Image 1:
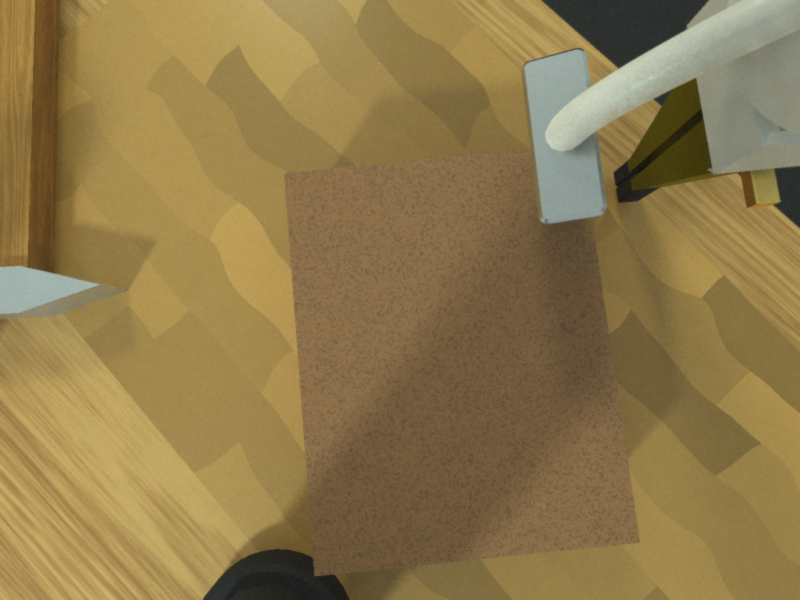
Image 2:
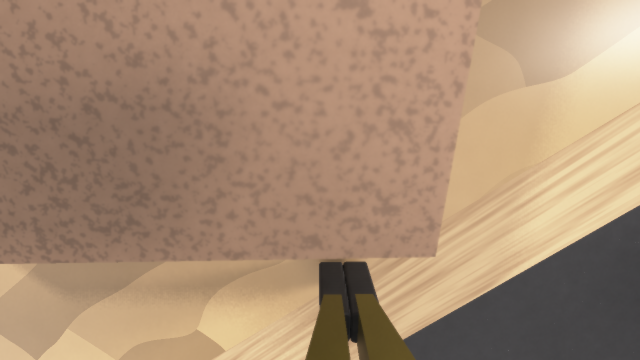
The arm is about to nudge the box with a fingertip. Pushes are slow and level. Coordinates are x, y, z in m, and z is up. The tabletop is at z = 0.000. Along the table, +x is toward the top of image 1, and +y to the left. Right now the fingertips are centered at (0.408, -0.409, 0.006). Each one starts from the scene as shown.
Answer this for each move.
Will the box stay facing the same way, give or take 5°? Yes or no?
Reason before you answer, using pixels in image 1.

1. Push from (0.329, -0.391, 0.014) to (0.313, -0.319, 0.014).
Center of mass: (448, 349)
Path: (607, 314) to (485, 342)
Looking along the push, its line passes 0.001 m left of the center of mass.
That leaves almost no lever to turn it.
Answer: Yes

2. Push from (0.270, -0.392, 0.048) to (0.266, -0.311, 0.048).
Center of mass: (448, 349)
Path: (648, 427) to (483, 435)
Looking along the push, its line passes 0.043 m left of the center of mass.
Pushing on the left turns it clockwise.
Answer: No

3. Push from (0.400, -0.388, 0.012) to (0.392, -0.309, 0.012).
Center of mass: (448, 349)
Path: (595, 195) to (465, 208)
Looking along the push, its line passes 0.082 m right of the center of mass.
Pushing on the right turns it counterclockwise.
Answer: No

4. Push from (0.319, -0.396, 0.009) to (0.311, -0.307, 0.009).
Center of mass: (448, 349)
Path: (613, 330) to (463, 345)
Looking along the push, its line passes 0.001 m right of the center of mass.
That leaves almost no lever to turn it.
Answer: Yes

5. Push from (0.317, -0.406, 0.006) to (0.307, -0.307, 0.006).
Center of mass: (448, 349)
Path: (628, 335) to (462, 351)
Looking along the push, its line passes 0.003 m left of the center of mass.
That leaves almost no lever to turn it.
Answer: Yes

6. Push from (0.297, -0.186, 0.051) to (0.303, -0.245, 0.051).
Center of mass: (448, 349)
Path: (229, 372) to (349, 360)
The line of the push goes through the center of mass.
That leaves almost no lever to turn it.
Answer: Yes

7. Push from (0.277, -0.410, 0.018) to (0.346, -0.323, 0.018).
Center of mass: (448, 349)
Path: (650, 404) to (491, 283)
Looking along the push, its line passes 0.046 m right of the center of mass.
Pushing on the right turns it counterclockwise.
Answer: No

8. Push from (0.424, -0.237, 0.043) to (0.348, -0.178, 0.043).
Center of mass: (448, 349)
Path: (340, 133) to (223, 273)
Looking along the push, its line passes 0.118 m right of the center of mass.
Pushing on the right turns it counterclockwise.
Answer: No
